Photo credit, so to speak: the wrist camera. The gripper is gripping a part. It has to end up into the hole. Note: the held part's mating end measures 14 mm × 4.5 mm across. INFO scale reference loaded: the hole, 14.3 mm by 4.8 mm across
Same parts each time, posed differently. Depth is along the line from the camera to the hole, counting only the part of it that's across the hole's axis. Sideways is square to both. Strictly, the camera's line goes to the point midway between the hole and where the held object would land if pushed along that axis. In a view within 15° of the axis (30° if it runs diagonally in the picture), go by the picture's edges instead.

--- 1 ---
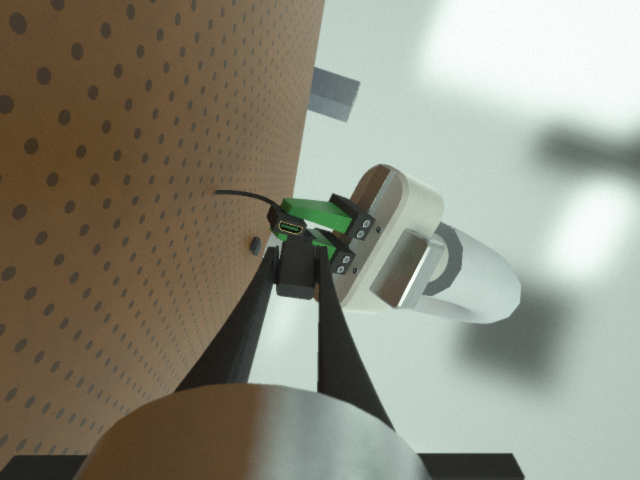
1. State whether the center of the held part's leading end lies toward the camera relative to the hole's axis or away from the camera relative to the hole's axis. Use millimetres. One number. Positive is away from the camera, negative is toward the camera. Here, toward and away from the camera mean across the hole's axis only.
-1.8
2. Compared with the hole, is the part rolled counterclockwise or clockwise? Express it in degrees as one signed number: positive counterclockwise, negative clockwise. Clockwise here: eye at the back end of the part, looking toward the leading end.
+15
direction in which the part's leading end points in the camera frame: [0.00, -0.56, 0.83]

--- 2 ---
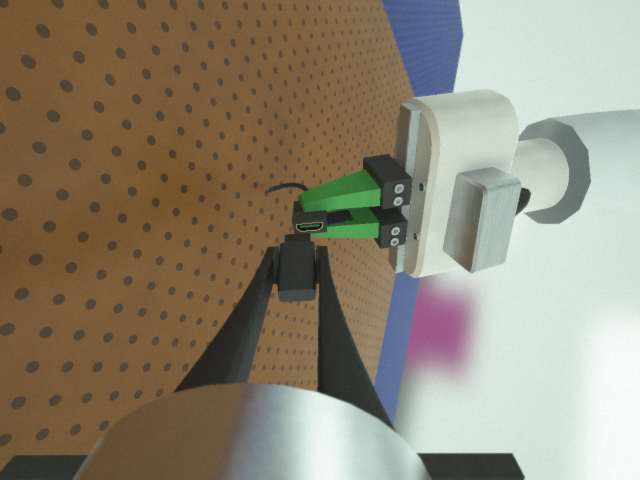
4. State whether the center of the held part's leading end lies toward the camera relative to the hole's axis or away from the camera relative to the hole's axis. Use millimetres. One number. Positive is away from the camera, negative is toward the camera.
+0.8
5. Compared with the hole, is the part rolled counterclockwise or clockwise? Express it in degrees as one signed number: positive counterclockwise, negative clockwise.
-4
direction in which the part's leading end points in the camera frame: [-0.04, -0.64, 0.77]

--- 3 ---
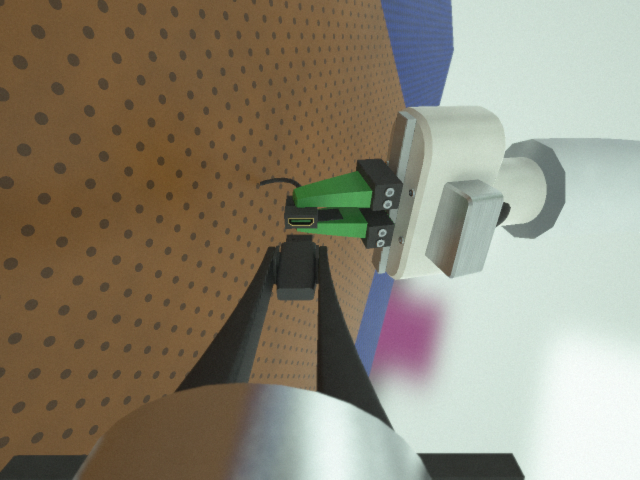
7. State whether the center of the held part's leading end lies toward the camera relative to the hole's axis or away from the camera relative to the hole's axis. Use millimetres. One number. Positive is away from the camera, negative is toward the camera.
0.0
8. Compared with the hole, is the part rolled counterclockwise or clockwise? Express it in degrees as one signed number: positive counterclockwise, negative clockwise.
0
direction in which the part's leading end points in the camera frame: [0.00, -0.61, 0.79]

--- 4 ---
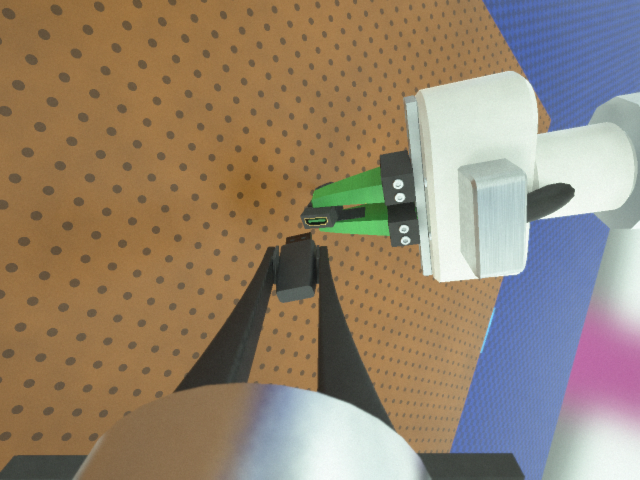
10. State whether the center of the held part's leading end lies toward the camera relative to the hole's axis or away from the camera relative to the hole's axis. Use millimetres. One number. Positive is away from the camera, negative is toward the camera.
-2.6
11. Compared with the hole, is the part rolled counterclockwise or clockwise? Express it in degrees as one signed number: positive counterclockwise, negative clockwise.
-2
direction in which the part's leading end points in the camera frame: [0.00, -0.61, 0.79]

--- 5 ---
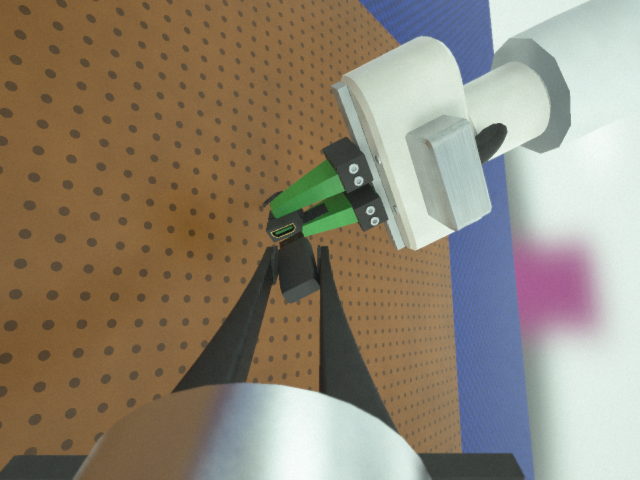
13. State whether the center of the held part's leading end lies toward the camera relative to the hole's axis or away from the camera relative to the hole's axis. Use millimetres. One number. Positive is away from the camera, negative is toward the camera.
-3.6
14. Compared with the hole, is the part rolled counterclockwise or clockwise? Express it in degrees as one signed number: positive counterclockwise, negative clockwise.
0
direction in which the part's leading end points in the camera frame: [-0.16, -0.55, 0.82]

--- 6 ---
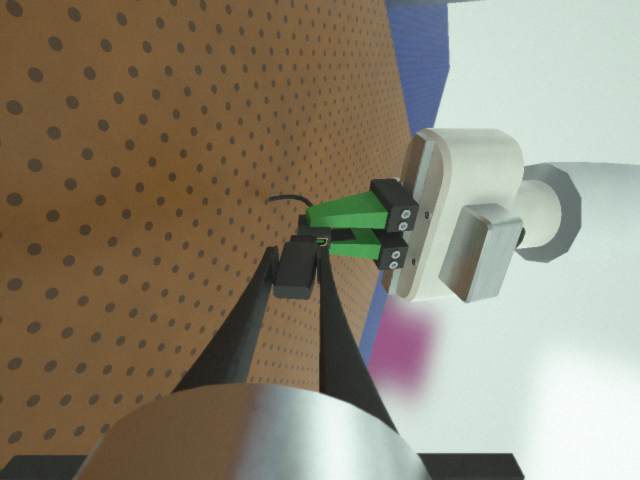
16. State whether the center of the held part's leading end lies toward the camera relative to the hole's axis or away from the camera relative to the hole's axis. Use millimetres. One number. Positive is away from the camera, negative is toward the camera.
-4.8
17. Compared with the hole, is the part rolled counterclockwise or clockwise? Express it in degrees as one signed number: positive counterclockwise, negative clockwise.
+2
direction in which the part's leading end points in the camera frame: [0.10, -0.58, 0.81]

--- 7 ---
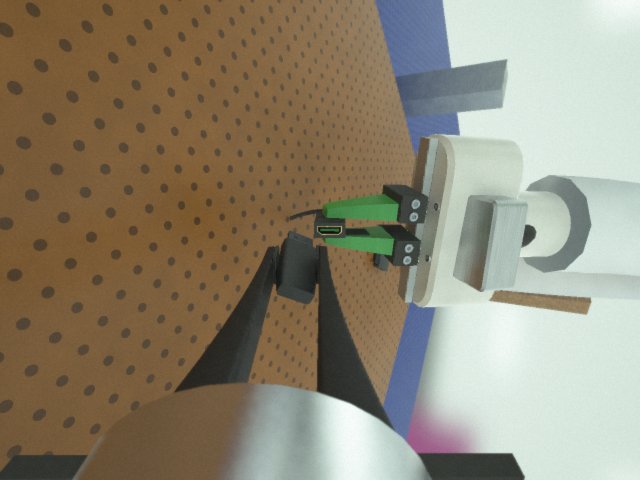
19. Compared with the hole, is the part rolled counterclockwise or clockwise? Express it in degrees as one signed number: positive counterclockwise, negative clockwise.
-27
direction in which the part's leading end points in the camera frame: [0.00, -0.61, 0.79]
